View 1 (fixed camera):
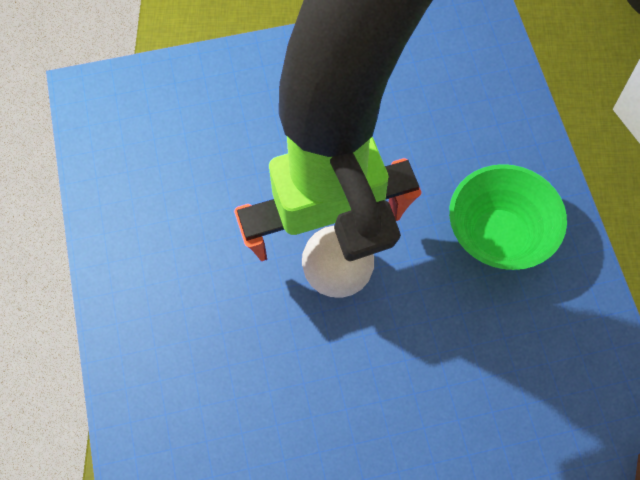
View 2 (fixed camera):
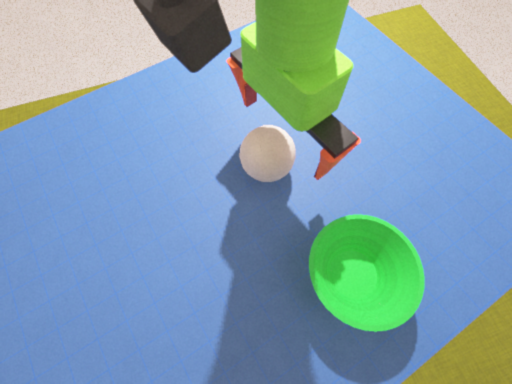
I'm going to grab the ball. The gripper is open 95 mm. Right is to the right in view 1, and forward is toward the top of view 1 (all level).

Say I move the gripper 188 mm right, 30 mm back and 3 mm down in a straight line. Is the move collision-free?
No
